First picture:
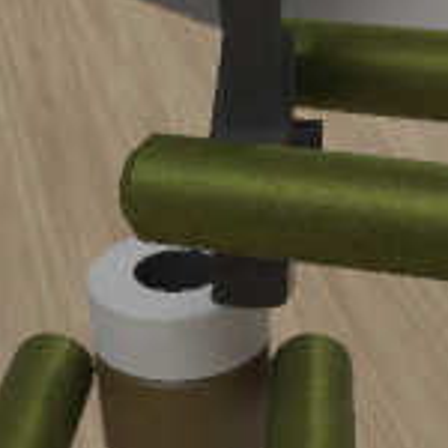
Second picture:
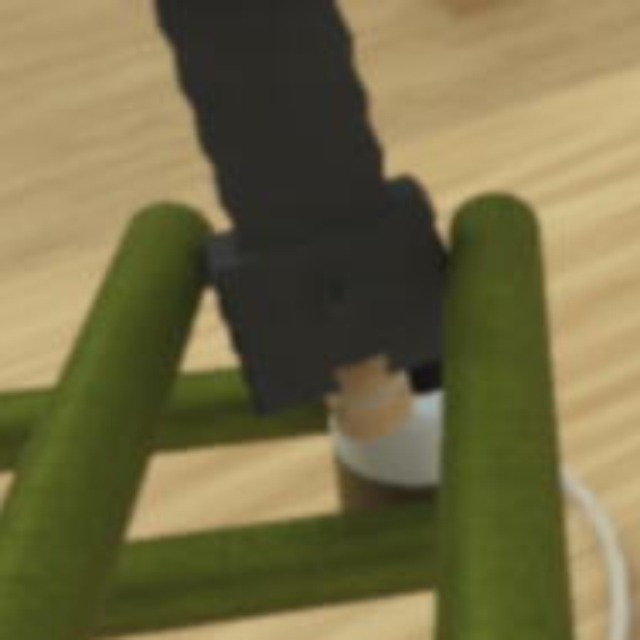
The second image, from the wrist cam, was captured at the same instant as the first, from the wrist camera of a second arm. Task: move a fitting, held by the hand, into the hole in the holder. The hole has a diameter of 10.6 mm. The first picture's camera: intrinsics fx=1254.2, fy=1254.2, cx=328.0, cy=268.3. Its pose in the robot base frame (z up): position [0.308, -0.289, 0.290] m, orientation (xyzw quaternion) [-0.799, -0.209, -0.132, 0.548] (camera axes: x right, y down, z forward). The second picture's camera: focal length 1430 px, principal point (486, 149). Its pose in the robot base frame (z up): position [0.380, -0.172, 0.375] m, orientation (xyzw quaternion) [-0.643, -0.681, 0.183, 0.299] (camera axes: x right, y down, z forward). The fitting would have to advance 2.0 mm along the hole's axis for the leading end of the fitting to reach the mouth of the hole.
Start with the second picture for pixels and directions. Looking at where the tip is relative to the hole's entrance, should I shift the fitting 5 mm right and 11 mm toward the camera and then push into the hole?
Not yet. That move goes the wrong way. Swing the fitting's rear end 9.8 degrees right and 3.7 degrees away from the camera, pivoting on its tip. Shift the fitting 5 mm right and 11 mm away from the camera. Then slide it straight in.
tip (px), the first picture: (254, 284)
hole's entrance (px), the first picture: (177, 269)
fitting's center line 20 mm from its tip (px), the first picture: (253, 136)
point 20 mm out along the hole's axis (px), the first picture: (167, 112)
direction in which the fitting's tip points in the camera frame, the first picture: [-0.03, 0.77, 0.64]
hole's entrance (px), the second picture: (416, 370)
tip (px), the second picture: (374, 413)
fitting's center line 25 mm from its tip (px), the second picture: (318, 232)
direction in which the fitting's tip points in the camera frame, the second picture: [0.19, 0.84, 0.50]
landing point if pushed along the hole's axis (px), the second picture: (375, 427)
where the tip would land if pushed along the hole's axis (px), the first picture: (254, 299)
